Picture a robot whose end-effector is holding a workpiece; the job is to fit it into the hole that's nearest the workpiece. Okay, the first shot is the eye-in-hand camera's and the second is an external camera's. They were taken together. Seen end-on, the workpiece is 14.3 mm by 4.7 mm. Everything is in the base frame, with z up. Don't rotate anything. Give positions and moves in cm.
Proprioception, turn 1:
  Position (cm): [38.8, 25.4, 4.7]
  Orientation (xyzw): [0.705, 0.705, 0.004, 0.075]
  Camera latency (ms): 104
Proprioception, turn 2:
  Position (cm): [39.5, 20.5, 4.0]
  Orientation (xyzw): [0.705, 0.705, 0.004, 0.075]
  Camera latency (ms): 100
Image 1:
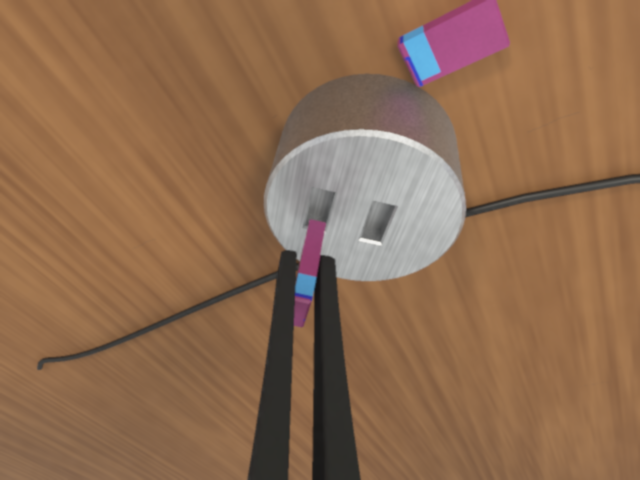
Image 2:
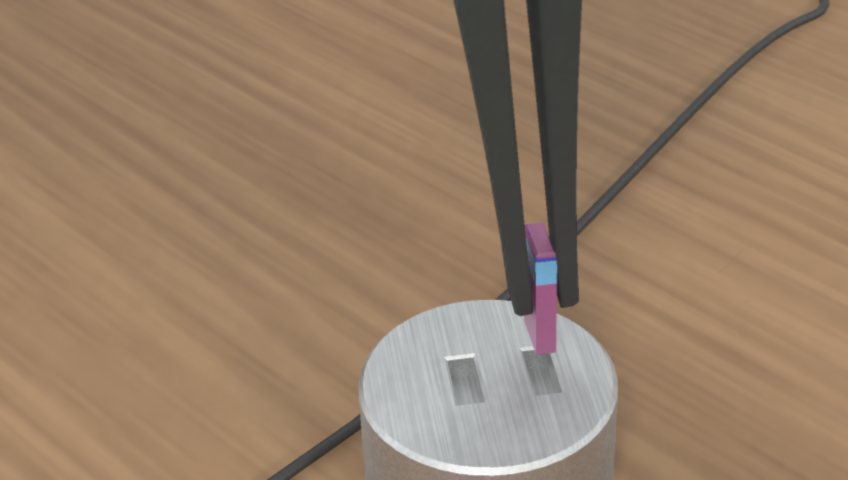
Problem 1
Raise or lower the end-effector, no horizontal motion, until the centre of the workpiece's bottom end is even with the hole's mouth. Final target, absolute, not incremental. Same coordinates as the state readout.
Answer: [39.5, 20.5, 3.3]
